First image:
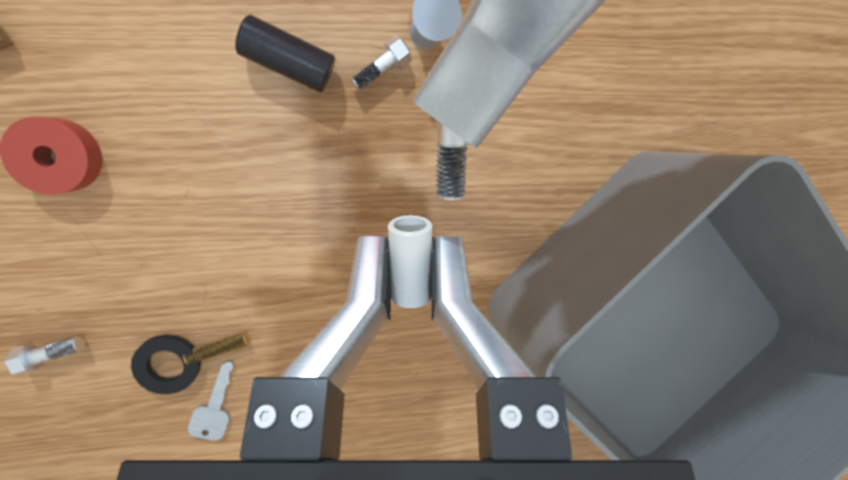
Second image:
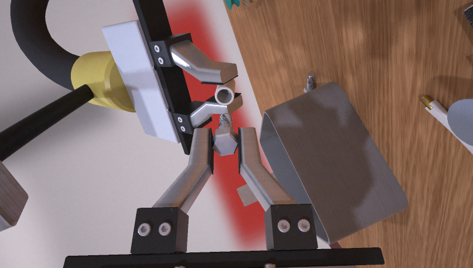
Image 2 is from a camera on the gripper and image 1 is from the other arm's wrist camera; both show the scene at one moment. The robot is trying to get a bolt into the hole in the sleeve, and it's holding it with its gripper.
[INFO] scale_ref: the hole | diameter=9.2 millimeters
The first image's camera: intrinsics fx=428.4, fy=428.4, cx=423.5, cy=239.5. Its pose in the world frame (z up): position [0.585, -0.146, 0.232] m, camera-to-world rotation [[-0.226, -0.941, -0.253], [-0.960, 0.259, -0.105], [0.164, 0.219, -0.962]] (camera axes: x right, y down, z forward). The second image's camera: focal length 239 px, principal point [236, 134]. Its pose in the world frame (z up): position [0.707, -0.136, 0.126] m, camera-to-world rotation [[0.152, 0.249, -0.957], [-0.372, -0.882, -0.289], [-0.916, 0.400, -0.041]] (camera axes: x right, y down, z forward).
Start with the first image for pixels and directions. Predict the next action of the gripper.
Tilt the bolt's rear end 3° toward the viewer, pivoting on its tip. Move the bolt 11 mm to the left. Then slide it straight in.
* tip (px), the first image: [450, 195]
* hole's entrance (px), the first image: [410, 224]
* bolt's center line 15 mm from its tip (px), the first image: [452, 137]
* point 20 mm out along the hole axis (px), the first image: [408, 153]
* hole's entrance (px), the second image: [224, 96]
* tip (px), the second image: [226, 118]
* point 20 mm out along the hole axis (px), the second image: [221, 109]
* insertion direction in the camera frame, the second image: [0.03, -0.50, 0.87]
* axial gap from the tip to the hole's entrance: 9 mm
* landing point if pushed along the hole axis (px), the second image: [226, 112]
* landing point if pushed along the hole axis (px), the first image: [449, 225]
